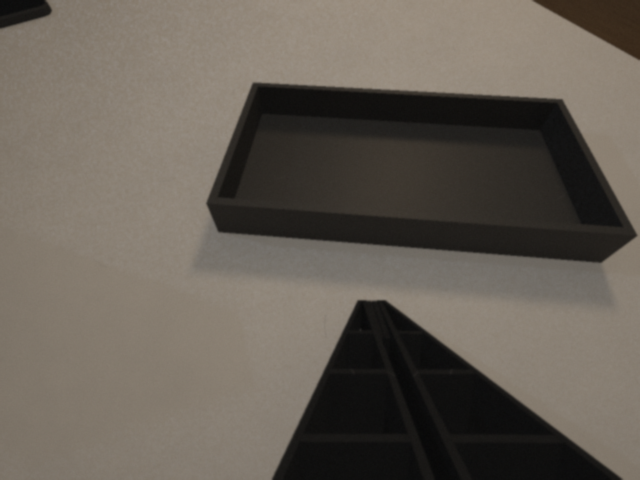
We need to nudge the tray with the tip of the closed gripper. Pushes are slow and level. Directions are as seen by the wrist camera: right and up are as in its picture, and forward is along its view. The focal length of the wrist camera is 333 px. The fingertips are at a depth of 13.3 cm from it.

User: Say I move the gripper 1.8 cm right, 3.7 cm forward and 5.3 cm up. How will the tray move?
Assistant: It slides along with almost no turn.

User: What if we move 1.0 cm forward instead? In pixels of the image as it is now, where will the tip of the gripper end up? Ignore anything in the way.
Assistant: (367, 309)

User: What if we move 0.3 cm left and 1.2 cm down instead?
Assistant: (363, 343)

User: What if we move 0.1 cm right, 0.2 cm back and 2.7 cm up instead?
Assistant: (374, 246)
